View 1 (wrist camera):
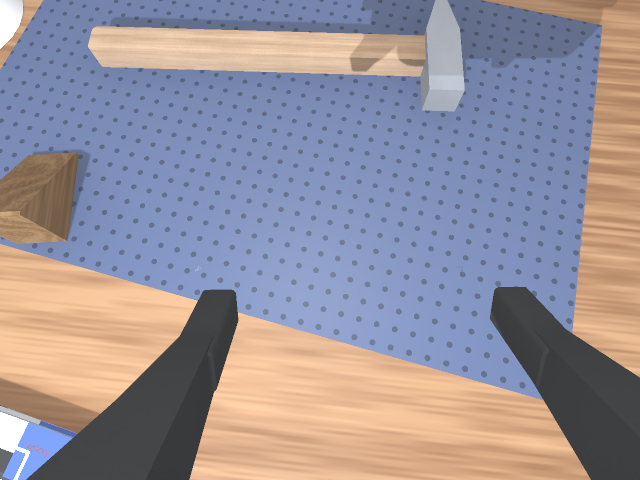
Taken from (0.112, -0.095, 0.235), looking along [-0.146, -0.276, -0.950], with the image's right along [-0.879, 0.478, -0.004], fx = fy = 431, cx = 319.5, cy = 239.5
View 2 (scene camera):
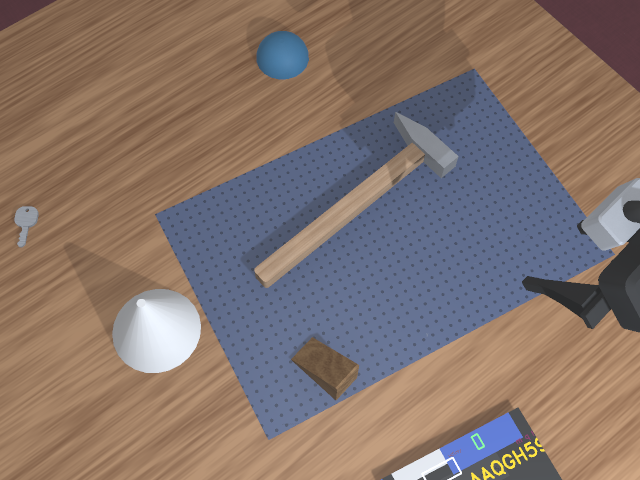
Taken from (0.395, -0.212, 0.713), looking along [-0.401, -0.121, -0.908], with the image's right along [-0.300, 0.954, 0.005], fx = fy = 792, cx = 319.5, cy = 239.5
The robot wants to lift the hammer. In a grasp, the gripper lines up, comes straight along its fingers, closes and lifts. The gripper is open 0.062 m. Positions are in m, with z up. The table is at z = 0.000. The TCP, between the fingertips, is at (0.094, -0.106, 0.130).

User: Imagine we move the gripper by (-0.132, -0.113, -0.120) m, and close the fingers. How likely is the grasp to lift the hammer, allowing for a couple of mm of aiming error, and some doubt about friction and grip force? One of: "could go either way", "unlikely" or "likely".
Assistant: likely

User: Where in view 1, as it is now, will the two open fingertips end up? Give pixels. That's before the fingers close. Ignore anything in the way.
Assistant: (387, 79) and (486, 78)

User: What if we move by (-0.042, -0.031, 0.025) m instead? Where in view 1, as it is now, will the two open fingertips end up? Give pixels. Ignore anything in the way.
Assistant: (327, 75) and (604, 73)

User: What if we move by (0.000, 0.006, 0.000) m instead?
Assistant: (248, 329) and (506, 326)

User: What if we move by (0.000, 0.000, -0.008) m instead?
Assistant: (243, 311) and (479, 309)

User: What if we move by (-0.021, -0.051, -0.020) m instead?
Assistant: (241, 149) and (430, 148)

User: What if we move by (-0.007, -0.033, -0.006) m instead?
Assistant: (213, 194) and (433, 192)

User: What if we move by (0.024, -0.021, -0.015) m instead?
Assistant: (138, 292) and (358, 290)

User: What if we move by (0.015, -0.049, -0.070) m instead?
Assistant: (186, 249) and (332, 247)

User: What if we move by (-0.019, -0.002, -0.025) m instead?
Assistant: (306, 285) and (508, 283)
